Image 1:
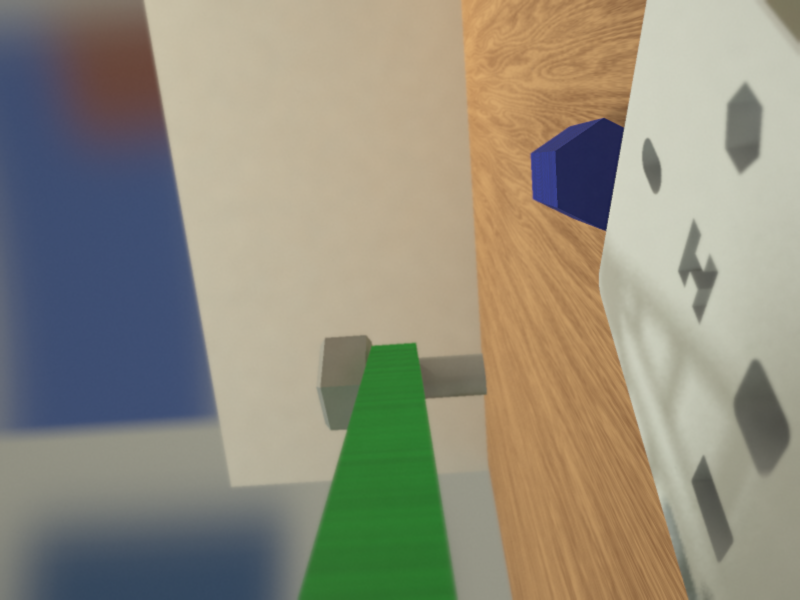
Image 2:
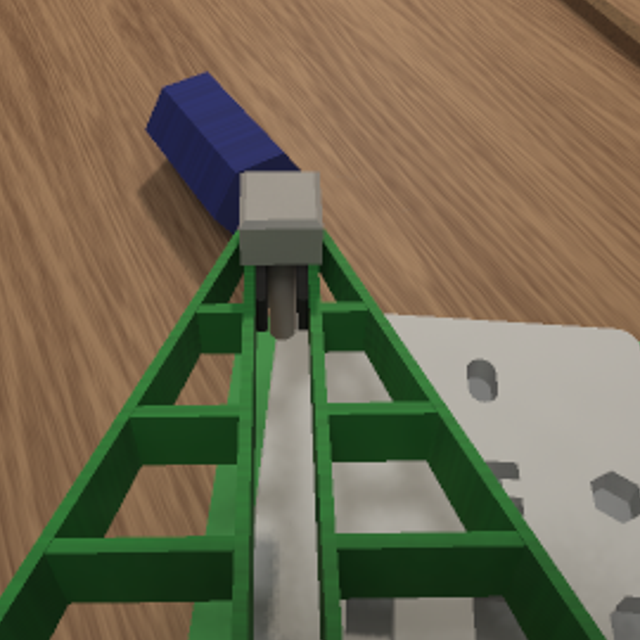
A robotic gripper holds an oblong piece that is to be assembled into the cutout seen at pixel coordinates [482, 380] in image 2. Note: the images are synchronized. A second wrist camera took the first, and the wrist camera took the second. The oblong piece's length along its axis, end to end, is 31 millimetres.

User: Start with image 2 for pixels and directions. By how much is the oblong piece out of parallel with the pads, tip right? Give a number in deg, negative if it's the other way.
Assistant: 0
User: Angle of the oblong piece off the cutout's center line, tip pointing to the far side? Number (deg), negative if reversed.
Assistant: 0
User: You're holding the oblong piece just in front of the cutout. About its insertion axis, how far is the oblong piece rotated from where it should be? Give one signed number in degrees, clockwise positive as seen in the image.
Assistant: -6°
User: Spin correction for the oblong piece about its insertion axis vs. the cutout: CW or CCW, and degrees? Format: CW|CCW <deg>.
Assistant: CW 6
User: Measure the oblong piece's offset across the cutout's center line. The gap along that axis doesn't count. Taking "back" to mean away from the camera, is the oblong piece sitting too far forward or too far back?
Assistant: too far forward
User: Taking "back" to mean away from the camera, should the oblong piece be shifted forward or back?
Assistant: back
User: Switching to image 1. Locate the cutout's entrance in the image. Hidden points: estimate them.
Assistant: (651, 165)
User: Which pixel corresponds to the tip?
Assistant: (484, 373)
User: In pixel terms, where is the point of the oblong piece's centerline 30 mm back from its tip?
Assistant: (328, 383)
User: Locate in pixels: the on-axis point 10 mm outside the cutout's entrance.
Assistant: (586, 171)
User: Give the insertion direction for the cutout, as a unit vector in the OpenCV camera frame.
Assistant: [1.00, -0.08, -0.05]
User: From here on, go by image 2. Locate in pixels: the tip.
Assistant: (282, 319)
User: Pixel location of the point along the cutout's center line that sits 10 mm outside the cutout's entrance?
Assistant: (489, 351)
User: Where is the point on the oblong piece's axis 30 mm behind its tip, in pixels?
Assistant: (280, 200)
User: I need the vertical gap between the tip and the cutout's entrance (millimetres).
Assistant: 26.6 mm
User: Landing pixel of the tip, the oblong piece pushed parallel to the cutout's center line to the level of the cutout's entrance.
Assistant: (284, 400)
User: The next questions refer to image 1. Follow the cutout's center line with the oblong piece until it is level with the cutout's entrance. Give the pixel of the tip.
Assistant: (625, 363)
